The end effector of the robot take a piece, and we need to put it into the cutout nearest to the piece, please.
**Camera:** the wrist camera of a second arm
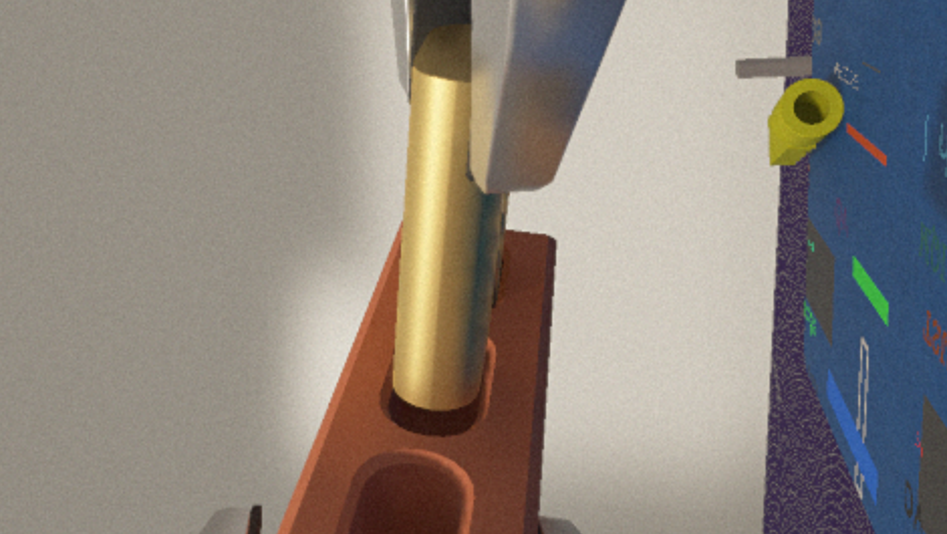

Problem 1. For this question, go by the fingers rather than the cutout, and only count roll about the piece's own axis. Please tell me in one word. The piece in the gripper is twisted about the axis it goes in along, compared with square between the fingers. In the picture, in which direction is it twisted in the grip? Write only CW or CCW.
CW
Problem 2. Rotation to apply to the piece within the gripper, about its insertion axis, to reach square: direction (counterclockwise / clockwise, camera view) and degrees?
counterclockwise, 25°
